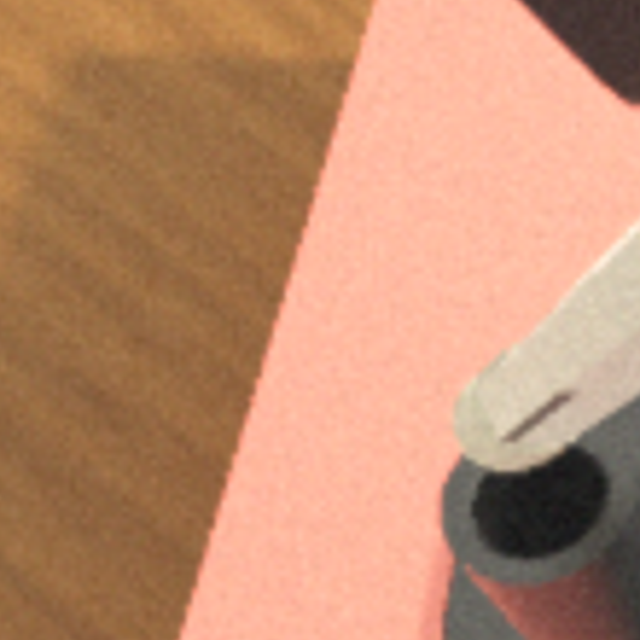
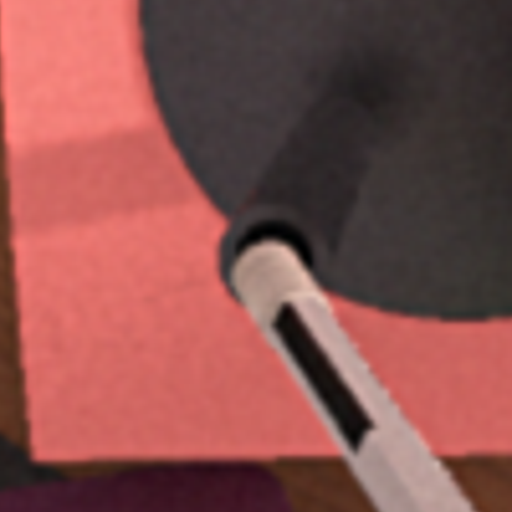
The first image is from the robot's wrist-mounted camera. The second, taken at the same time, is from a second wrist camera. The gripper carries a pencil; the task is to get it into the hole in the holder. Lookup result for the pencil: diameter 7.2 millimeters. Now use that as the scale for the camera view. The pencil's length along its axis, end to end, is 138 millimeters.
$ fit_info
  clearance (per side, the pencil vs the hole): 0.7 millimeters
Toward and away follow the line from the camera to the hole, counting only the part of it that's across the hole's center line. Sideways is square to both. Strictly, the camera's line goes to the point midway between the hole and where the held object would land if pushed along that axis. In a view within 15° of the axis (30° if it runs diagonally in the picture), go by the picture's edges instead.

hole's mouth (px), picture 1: (538, 496)
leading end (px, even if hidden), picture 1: (509, 418)
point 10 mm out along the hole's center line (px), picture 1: (502, 447)
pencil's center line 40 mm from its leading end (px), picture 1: (607, 337)
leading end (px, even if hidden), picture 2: (263, 270)
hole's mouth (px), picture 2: (273, 259)
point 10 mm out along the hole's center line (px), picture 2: (261, 282)
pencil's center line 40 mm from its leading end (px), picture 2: (390, 459)
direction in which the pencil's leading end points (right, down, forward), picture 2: [-0.46, -0.49, 0.74]
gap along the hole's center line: 11.2 mm
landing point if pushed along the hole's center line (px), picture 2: (275, 245)
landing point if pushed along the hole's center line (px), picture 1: (549, 475)
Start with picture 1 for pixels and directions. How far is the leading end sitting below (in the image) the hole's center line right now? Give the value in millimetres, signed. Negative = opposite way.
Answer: -1.6
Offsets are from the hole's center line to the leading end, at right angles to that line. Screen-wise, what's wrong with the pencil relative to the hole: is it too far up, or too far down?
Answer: It's too far up on the screen.
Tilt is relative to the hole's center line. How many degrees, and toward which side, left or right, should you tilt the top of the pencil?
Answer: 23 degrees, left
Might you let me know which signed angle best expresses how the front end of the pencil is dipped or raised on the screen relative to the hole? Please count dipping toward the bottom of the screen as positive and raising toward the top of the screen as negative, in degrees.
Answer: -11°
